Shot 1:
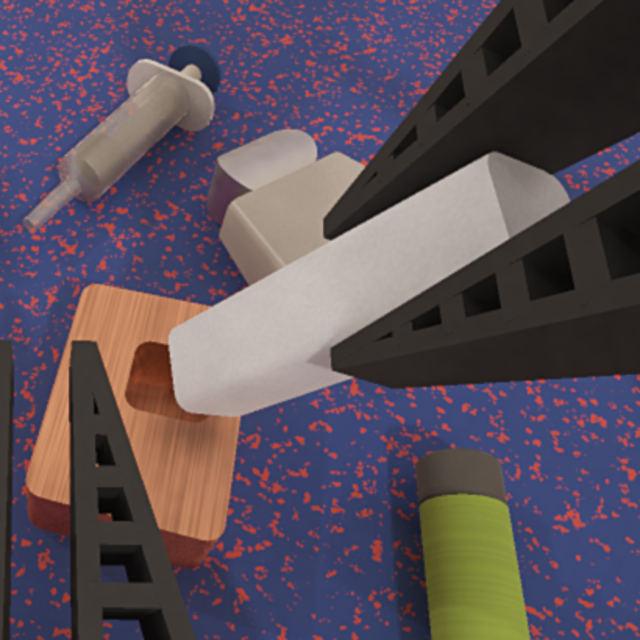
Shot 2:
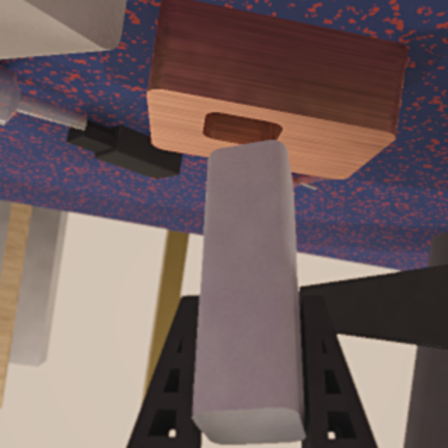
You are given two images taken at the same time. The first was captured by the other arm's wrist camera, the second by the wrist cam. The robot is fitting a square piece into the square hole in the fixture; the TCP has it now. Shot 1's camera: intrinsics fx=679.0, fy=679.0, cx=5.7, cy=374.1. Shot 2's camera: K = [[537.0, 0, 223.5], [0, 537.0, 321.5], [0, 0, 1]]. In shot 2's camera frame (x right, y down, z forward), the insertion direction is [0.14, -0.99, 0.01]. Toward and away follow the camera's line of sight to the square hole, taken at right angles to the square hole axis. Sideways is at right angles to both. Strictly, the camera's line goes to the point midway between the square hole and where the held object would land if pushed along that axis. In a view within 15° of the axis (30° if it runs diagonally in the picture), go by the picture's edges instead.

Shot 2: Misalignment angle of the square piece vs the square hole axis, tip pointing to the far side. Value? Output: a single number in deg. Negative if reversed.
30.1
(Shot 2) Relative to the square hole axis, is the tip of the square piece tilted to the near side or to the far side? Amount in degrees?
far side, 30.1°
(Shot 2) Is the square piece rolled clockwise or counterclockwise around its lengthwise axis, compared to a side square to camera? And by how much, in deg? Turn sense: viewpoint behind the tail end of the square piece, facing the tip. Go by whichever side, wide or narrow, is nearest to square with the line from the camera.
counterclockwise, 10.7°
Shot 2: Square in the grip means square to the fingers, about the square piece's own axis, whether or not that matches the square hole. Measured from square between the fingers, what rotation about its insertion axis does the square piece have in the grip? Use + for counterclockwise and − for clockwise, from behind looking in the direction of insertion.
10.7°
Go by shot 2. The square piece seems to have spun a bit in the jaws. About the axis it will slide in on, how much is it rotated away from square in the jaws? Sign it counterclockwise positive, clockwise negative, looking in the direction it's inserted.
10.7°
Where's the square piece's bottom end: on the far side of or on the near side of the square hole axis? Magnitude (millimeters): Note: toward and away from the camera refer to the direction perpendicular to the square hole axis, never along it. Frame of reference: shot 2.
near side, 5.8 mm
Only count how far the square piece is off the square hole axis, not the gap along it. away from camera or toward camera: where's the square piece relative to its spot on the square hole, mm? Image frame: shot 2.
toward camera, 5.8 mm
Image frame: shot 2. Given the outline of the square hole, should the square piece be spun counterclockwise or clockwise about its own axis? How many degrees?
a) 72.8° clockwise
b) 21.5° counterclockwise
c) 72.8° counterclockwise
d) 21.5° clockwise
d
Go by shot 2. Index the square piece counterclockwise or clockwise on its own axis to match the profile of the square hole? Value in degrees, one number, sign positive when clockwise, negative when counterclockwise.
21.5
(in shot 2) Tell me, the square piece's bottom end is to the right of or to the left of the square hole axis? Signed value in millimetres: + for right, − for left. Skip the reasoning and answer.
4.2
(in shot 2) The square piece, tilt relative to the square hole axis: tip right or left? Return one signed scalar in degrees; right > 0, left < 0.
-5.3
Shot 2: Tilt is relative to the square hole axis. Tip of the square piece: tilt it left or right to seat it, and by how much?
Right by 5.3°
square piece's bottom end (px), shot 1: (207, 371)
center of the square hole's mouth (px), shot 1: (171, 380)
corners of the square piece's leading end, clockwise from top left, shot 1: (166, 324), (234, 336), (247, 418), (176, 411)
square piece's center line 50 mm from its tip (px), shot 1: (436, 271)
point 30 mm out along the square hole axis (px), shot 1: (196, 301)
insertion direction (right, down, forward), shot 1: [0.05, 0.52, 0.85]
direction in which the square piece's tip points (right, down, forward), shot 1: [-0.43, 0.30, 0.85]
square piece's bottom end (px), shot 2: (251, 174)
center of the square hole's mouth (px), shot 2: (241, 131)
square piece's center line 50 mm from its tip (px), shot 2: (251, 357)
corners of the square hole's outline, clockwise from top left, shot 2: (206, 109), (286, 124), (271, 149), (201, 137)
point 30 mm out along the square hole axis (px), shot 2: (224, 247)
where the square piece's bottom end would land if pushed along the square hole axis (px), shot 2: (259, 125)
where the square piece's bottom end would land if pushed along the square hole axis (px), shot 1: (196, 399)
